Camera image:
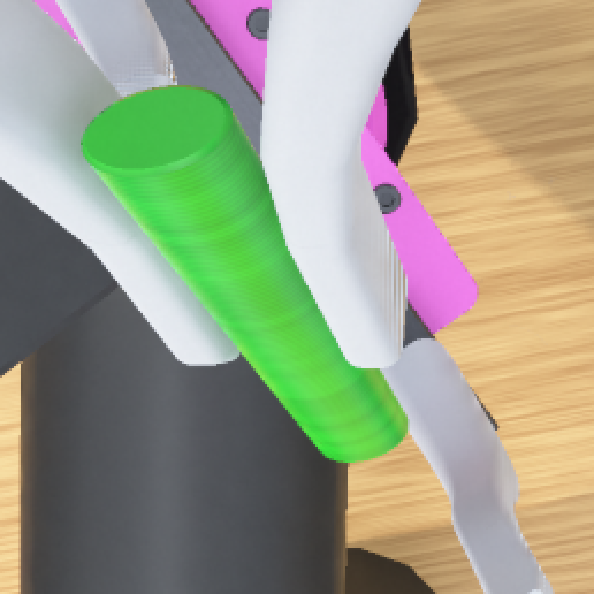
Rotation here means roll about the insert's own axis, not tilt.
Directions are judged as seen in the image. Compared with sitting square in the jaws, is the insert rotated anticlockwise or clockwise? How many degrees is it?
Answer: anticlockwise, 17°
